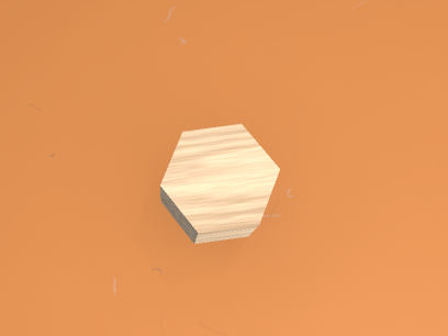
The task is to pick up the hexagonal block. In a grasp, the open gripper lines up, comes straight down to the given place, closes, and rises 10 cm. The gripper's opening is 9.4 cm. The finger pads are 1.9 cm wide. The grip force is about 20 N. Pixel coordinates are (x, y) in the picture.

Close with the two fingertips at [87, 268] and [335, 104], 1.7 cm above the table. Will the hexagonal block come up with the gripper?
Yes.
